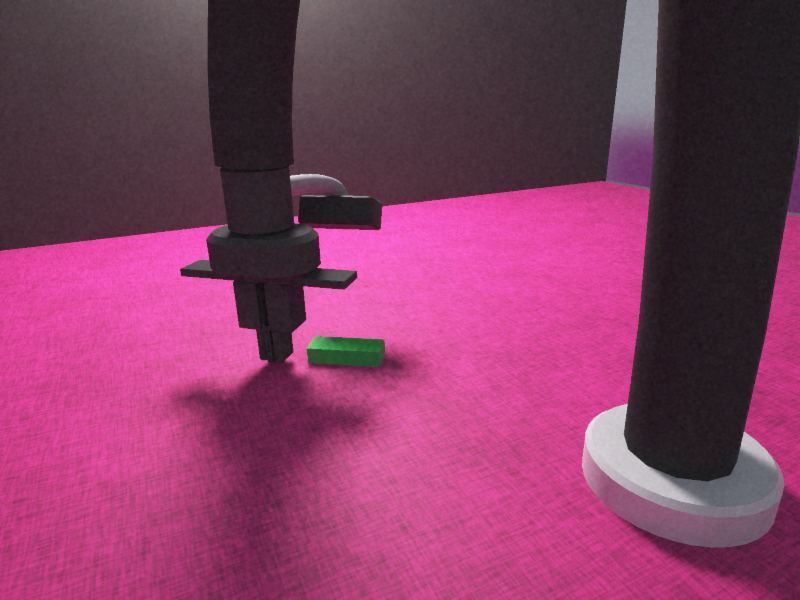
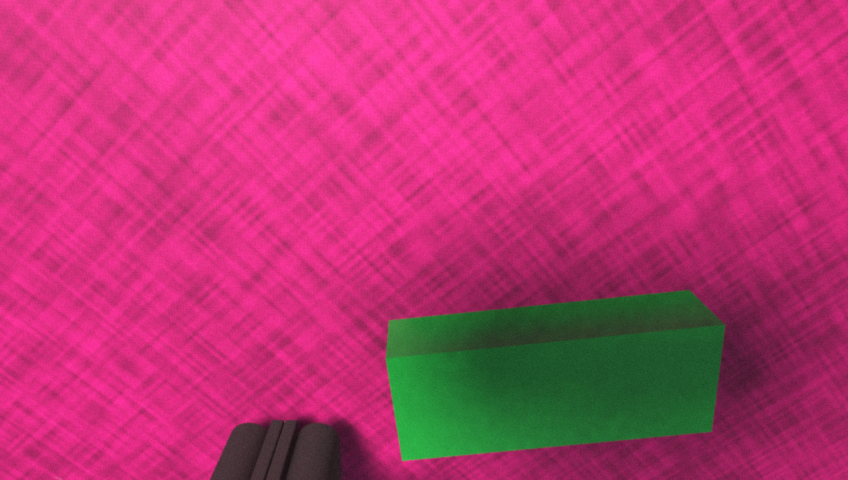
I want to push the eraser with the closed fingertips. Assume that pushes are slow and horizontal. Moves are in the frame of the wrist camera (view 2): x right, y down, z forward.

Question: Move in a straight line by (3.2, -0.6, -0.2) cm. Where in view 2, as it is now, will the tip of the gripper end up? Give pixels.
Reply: (452, 431)

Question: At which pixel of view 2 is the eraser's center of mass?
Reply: (546, 374)

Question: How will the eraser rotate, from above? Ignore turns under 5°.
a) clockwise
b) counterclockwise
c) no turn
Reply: b
